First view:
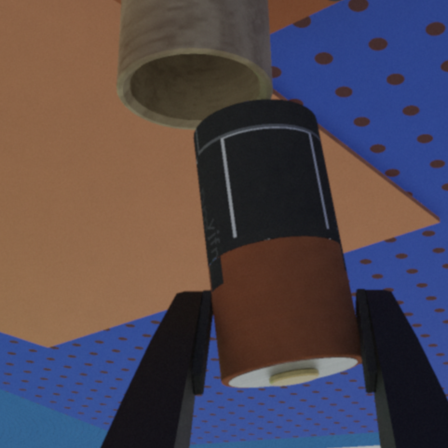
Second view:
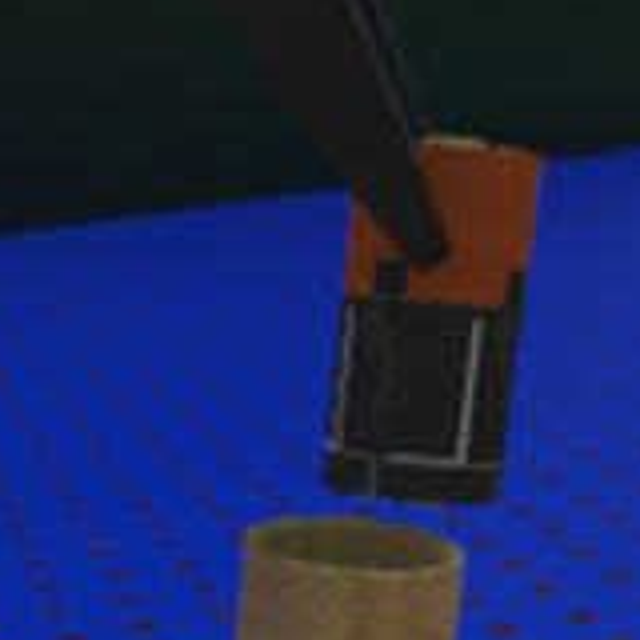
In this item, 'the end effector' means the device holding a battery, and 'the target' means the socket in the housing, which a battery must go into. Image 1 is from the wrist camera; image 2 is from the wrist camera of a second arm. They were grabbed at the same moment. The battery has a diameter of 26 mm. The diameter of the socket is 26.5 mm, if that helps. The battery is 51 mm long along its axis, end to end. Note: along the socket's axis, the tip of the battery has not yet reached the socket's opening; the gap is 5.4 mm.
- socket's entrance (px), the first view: (195, 94)
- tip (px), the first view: (255, 130)
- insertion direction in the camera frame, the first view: [-0.06, -0.90, 0.44]
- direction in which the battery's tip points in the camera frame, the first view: [-0.16, -0.89, 0.42]
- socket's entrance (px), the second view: (353, 542)
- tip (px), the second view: (409, 493)
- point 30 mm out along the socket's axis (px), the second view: (373, 335)
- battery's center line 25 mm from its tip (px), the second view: (429, 325)
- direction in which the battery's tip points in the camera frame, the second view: [-0.08, 0.98, 0.19]
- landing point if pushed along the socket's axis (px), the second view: (405, 527)
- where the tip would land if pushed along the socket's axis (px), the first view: (254, 107)

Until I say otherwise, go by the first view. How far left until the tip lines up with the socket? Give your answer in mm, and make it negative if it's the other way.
12.1

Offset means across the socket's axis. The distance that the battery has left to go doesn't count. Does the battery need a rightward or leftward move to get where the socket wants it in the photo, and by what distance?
Leftward, 12.1 mm

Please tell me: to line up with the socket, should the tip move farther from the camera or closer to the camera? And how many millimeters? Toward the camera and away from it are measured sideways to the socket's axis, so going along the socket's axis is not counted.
5.9 mm closer

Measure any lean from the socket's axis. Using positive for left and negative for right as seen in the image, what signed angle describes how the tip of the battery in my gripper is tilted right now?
6°

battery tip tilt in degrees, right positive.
-6

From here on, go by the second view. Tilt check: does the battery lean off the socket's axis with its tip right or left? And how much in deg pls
1° left

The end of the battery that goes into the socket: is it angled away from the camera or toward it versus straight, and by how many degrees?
Toward the camera, 6°

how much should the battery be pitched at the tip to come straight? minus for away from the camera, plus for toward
-6°
